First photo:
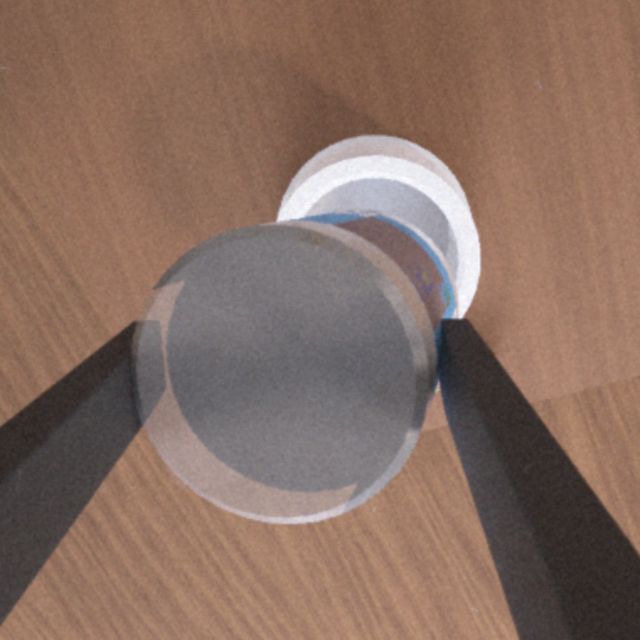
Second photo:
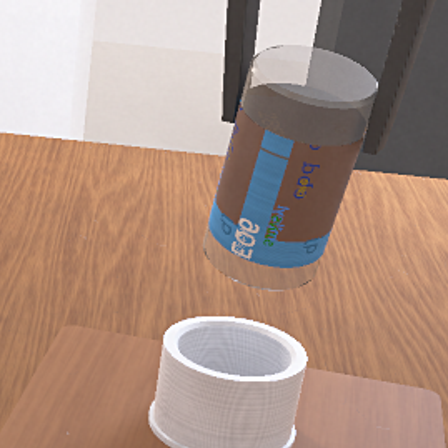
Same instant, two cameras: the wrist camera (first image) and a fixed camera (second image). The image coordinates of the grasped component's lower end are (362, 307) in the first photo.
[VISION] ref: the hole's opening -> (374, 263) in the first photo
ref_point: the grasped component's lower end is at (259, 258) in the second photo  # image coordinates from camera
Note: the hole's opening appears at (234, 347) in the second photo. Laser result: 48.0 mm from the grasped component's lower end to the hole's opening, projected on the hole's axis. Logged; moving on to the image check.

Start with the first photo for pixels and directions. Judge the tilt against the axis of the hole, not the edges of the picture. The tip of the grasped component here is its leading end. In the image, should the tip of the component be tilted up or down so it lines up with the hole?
up

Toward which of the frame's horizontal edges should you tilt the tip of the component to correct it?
Toward the top edge

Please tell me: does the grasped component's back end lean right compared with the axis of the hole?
No

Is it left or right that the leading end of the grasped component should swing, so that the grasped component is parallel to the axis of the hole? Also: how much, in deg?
Left, 9°

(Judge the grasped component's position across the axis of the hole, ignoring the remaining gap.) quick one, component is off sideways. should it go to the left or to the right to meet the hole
to the right

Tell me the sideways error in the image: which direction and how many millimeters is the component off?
Left, 4 mm

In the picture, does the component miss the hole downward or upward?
It misses downward in the picture.

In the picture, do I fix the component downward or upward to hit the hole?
Fix it upward in the picture.
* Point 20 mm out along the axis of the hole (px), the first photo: (375, 279)
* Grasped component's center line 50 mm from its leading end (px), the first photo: (325, 338)
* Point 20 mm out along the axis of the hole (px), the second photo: (241, 310)
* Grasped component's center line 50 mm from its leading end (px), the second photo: (287, 165)
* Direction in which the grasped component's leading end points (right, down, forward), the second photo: [-0.13, 0.74, 0.66]
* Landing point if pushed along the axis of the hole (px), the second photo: (242, 348)
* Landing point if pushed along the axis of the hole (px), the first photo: (363, 266)

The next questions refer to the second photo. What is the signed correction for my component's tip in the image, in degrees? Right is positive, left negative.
6°

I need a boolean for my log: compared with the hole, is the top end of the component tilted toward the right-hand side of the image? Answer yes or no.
yes
